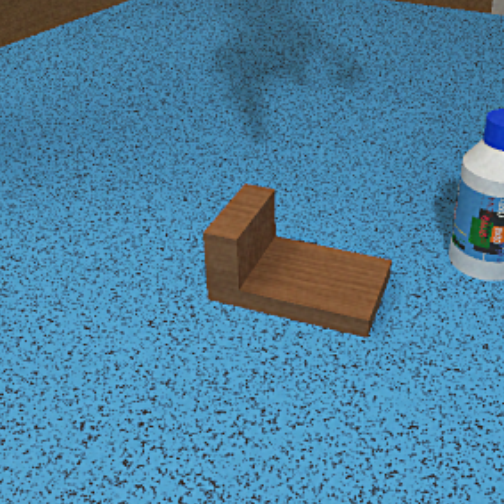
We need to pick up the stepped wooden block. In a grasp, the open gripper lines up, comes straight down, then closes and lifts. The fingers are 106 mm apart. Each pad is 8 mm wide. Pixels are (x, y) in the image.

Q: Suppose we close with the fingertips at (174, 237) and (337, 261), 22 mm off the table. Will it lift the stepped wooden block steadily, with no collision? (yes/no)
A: yes
